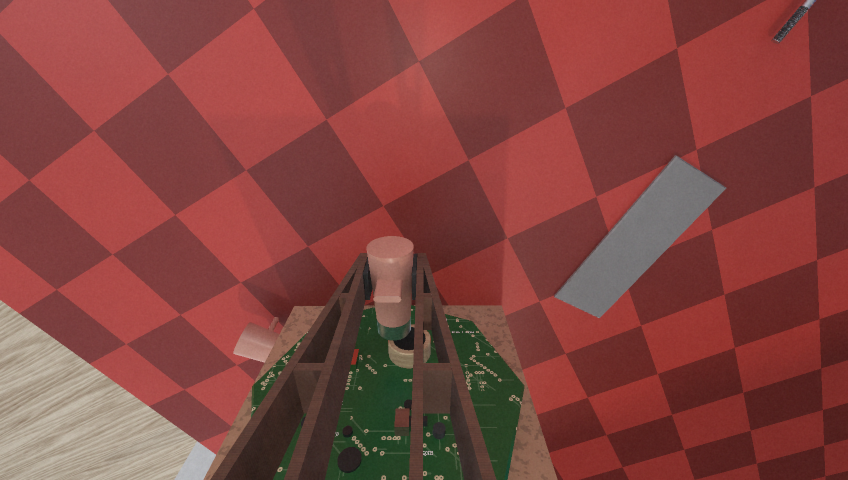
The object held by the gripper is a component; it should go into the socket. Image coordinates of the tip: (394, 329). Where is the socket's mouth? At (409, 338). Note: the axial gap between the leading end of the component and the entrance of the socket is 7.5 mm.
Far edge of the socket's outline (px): (408, 326)
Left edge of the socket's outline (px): (393, 339)
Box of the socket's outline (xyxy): [393, 327, 425, 350]
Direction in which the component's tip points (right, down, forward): [0.00, 0.89, 0.46]
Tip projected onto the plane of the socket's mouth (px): (395, 343)
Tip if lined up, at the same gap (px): (409, 324)
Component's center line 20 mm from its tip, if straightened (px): (392, 288)
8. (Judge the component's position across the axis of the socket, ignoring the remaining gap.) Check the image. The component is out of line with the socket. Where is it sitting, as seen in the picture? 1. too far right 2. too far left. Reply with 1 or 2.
2
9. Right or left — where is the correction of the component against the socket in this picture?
Right
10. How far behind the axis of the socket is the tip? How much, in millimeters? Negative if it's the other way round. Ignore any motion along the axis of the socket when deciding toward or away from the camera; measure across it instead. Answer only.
-2
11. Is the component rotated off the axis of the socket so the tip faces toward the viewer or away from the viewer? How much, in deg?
0°
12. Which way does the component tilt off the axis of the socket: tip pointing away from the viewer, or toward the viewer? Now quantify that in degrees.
0°
